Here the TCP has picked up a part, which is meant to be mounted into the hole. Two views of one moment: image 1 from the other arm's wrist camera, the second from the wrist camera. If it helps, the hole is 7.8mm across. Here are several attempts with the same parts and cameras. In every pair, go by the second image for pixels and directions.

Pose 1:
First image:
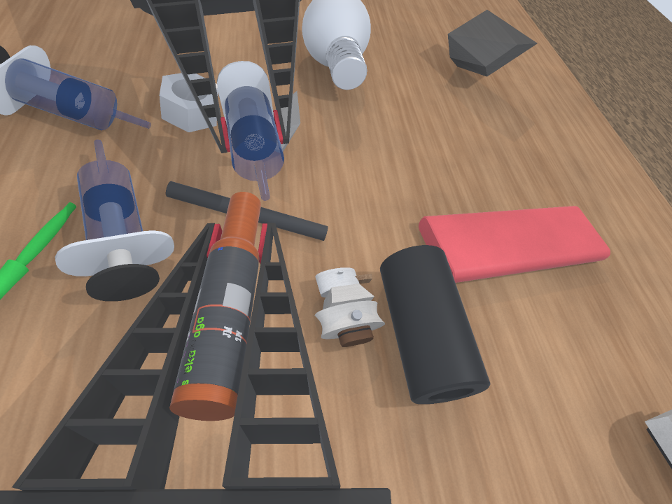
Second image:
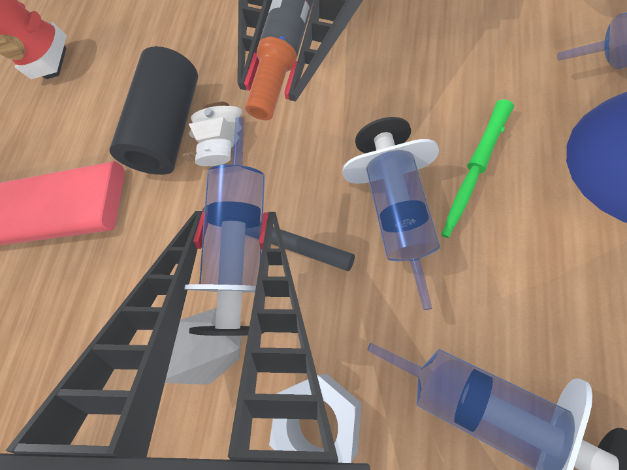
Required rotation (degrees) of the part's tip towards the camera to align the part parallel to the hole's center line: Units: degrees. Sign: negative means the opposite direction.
4.4
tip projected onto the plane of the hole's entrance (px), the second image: (242, 110)

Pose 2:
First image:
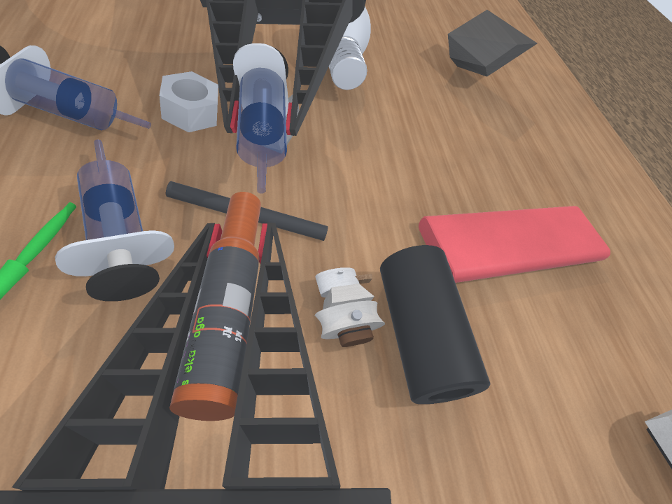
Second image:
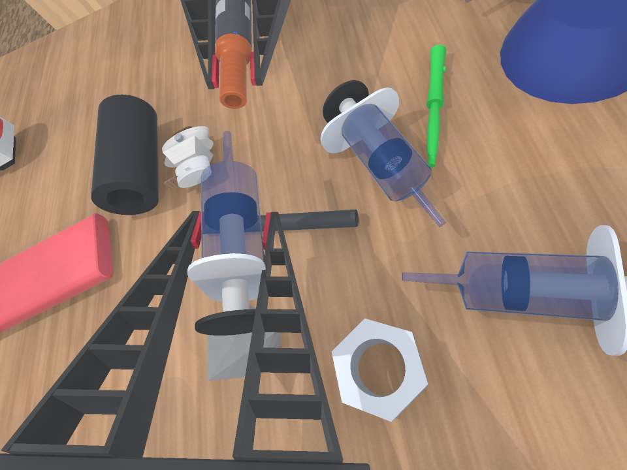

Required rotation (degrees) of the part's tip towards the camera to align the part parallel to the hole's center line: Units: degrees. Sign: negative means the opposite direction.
8.9
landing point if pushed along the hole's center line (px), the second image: (227, 109)
